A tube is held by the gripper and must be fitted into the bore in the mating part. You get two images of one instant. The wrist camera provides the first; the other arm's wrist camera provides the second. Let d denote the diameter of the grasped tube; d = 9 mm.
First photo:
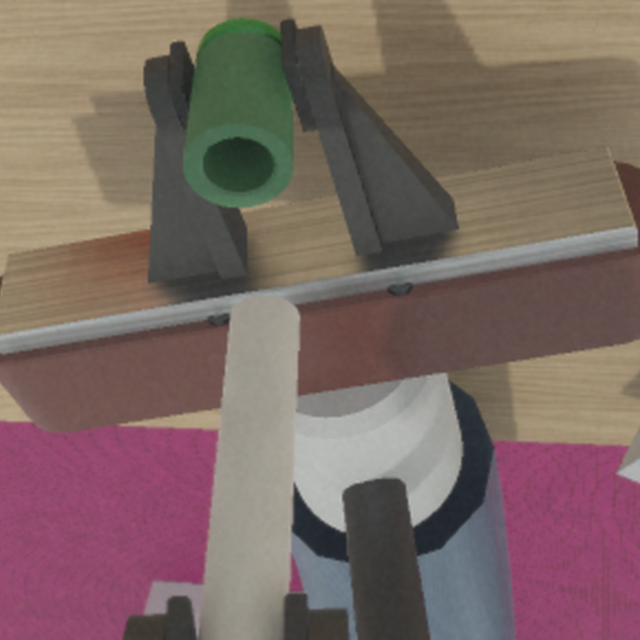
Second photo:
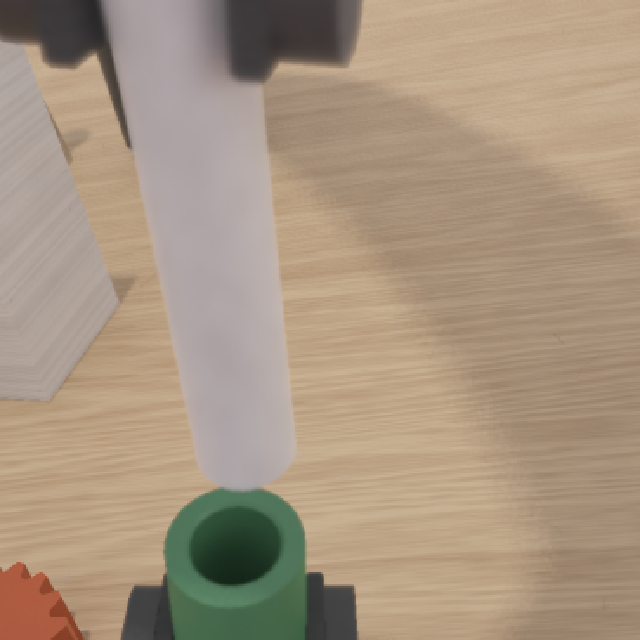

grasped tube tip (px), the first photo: (265, 316)
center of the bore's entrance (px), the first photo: (238, 167)
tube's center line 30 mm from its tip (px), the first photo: (249, 542)
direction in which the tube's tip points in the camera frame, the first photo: [0.02, -0.65, 0.76]
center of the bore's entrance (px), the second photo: (234, 541)
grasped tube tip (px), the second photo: (246, 448)
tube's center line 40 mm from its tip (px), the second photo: (182, 22)
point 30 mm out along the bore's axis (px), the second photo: (220, 331)
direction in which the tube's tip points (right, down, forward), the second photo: [0.06, 0.82, 0.57]
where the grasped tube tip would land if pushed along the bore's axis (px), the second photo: (254, 601)
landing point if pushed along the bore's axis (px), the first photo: (267, 200)
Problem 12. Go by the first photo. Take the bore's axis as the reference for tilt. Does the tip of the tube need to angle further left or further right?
Further left
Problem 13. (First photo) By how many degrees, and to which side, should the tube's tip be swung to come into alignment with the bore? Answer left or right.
2 degrees, left
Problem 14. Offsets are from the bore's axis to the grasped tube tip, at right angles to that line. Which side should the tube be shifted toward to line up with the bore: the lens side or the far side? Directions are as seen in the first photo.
the lens side
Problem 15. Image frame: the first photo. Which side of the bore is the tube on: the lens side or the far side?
the far side
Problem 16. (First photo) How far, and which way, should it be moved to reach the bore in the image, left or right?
4.5 mm left
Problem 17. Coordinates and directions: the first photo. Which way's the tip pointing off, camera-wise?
Toward the camera.
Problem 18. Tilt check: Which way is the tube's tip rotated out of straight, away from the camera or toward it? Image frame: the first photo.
The tip is rotated 4° toward the camera.
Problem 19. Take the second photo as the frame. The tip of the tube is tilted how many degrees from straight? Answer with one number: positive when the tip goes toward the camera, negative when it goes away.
-3°
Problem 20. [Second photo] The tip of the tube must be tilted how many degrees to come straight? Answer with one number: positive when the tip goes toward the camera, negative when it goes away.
+3°
